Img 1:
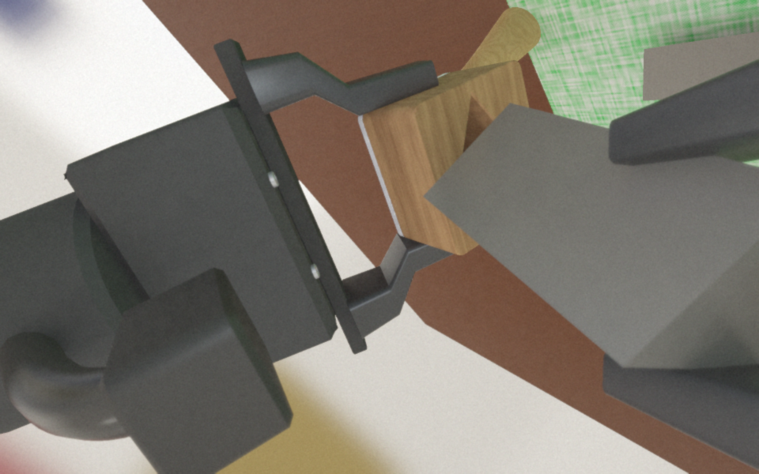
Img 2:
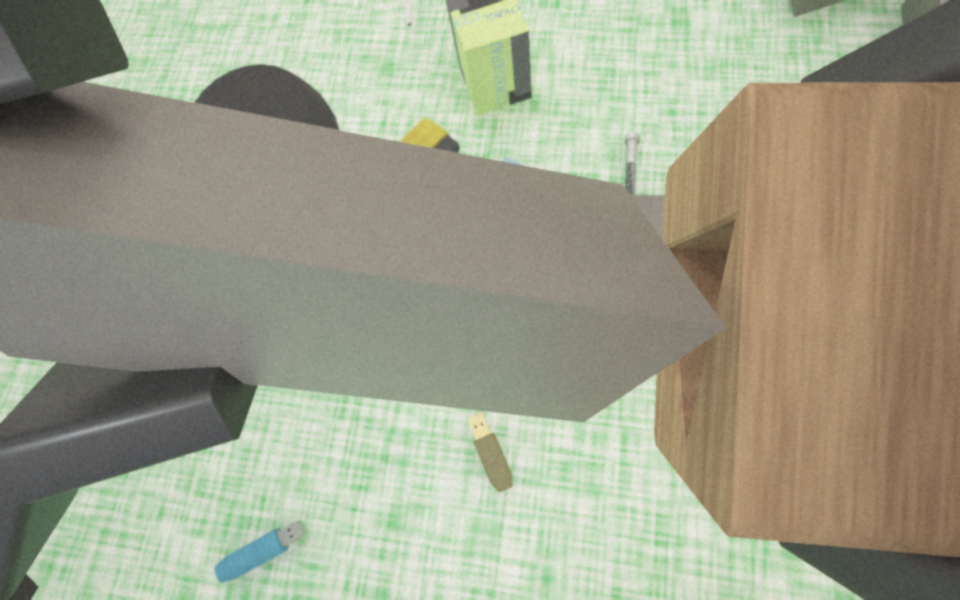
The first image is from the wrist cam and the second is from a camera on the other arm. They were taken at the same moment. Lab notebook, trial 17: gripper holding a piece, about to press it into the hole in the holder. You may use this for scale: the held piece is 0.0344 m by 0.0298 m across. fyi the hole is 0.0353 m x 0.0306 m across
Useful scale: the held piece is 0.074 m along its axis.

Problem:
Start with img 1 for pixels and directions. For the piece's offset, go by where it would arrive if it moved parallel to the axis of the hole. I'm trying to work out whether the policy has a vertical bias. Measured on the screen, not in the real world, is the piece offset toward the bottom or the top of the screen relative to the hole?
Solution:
Bottom
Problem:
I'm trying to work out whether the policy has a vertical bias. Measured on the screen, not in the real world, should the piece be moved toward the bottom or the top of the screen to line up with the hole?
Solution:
Top
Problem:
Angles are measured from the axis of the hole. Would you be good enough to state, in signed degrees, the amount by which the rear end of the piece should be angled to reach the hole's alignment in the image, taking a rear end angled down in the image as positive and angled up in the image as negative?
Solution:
-13°
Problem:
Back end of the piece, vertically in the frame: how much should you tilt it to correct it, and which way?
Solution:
13°, up
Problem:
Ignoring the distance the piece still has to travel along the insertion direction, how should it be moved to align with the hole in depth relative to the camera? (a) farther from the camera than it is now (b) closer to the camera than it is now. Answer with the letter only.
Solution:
a
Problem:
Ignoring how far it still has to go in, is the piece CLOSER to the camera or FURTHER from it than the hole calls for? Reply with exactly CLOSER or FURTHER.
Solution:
CLOSER
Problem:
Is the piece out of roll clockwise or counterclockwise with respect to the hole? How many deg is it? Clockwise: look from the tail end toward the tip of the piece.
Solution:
Clockwise, 32 deg
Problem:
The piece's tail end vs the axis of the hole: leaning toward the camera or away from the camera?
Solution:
Toward
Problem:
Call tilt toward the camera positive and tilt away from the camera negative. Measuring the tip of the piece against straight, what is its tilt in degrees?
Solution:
-12°
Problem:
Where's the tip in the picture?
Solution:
(486, 172)
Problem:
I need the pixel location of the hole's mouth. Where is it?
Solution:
(488, 159)
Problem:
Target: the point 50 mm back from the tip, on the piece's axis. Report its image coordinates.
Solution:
(615, 244)
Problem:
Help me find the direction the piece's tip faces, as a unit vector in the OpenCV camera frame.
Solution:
[-0.28, -0.40, 0.87]
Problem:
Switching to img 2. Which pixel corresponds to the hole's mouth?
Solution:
(689, 308)
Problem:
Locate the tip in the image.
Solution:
(632, 310)
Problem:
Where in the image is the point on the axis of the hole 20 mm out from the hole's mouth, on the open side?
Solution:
(546, 302)
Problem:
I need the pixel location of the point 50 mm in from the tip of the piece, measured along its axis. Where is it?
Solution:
(213, 246)
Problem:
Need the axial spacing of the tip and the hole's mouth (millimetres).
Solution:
9 mm
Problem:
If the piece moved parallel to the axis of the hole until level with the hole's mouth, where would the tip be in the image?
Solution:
(709, 313)
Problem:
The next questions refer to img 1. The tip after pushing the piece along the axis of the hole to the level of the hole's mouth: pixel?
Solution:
(464, 170)
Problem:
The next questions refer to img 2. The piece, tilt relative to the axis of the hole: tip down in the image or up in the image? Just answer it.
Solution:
Down
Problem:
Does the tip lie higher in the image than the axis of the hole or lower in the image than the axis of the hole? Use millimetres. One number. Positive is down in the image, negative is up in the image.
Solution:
1
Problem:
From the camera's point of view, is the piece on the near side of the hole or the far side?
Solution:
The near side.
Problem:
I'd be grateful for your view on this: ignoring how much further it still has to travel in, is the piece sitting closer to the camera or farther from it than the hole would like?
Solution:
closer
